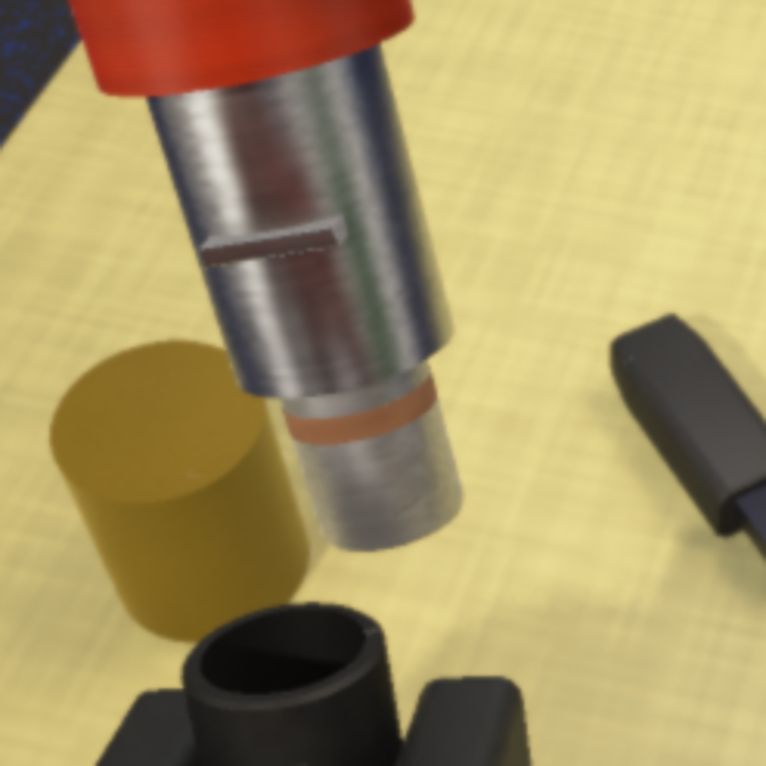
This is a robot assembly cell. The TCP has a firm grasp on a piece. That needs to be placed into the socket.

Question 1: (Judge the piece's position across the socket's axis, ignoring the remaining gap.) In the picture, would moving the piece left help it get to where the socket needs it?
Yes

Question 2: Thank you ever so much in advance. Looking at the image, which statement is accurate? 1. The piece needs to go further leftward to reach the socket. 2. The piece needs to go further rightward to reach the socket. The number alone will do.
1

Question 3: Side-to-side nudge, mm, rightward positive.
-9 mm

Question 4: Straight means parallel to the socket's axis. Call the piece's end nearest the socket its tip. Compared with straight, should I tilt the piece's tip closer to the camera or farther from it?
Farther from the camera.

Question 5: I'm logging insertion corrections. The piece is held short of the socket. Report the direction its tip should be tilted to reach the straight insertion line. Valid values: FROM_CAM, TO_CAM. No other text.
FROM_CAM

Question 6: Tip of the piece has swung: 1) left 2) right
2

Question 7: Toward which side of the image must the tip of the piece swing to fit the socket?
Left

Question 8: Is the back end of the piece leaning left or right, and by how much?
Left, 6°

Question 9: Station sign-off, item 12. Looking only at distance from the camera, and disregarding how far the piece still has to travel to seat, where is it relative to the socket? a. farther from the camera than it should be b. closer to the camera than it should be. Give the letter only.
a

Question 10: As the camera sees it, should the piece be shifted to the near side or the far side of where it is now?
the near side
